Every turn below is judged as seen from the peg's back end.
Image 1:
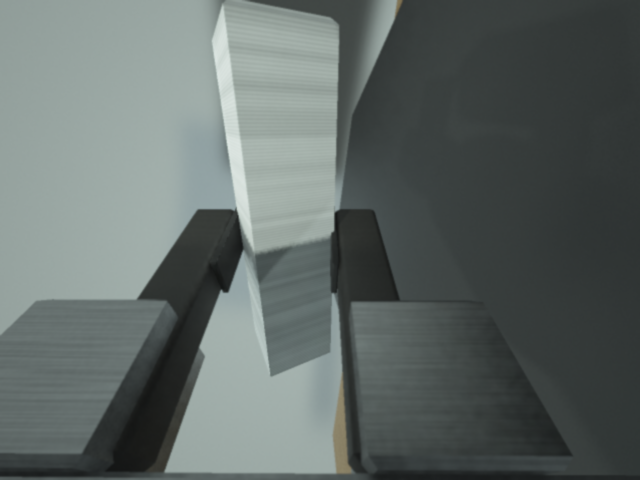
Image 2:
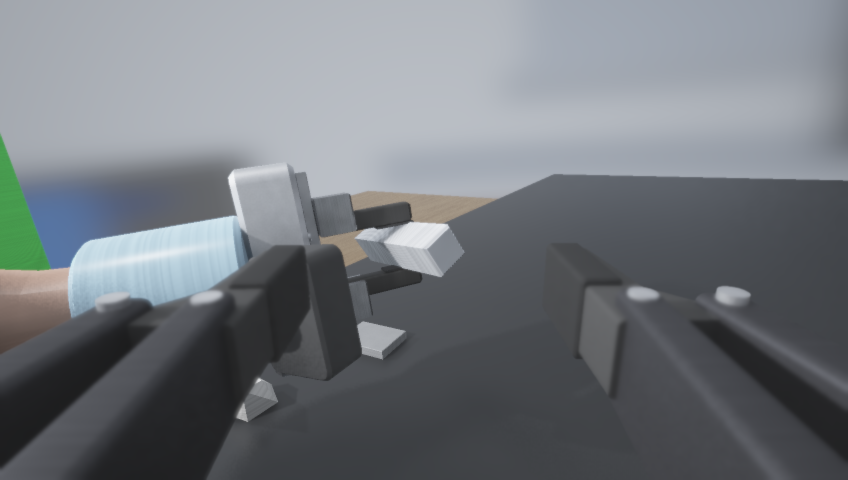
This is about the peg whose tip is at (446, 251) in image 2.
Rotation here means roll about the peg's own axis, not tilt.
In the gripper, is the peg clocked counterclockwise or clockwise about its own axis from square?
clockwise
